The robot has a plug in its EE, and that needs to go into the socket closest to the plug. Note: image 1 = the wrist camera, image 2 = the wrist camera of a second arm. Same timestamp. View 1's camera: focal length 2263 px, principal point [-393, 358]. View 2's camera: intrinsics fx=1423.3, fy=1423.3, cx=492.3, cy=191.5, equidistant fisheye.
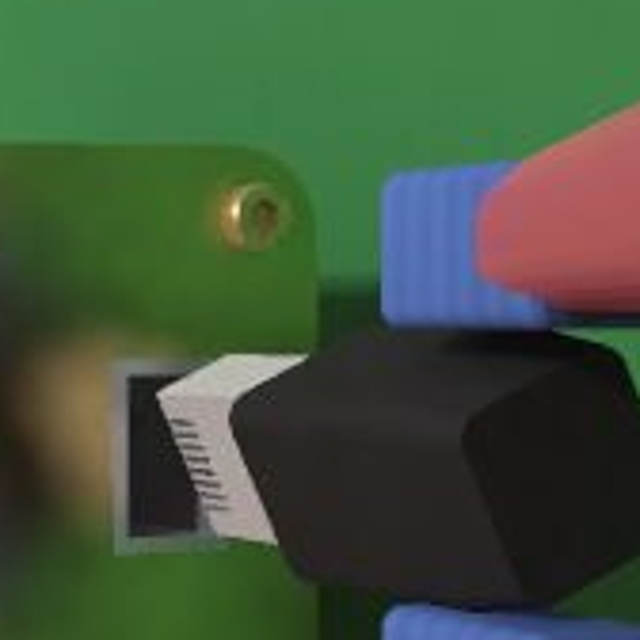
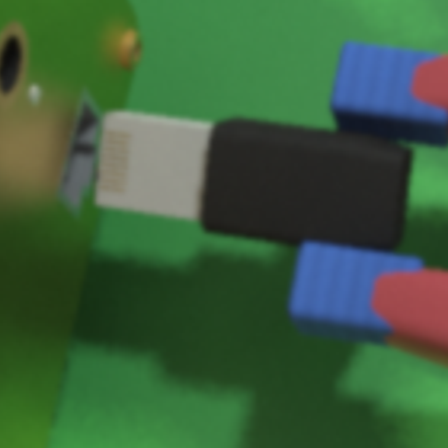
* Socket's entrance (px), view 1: [170, 455]
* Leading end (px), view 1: [220, 444]
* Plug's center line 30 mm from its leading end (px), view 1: [475, 467]
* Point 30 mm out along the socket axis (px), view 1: [411, 482]
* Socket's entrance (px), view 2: [80, 154]
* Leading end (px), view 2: [107, 157]
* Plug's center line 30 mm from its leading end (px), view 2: [332, 189]
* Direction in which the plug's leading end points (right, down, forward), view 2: [-0.99, -0.14, 0.06]
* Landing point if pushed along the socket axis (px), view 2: [87, 154]
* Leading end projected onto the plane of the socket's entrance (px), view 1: [201, 442]
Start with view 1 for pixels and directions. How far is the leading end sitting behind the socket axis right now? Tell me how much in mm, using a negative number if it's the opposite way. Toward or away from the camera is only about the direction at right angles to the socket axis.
2.5
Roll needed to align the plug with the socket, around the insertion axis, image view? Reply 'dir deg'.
cw 25
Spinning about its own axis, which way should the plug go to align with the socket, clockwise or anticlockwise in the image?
It should go clockwise.
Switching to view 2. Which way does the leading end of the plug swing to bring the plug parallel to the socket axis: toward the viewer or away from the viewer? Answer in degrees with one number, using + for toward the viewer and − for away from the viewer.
0
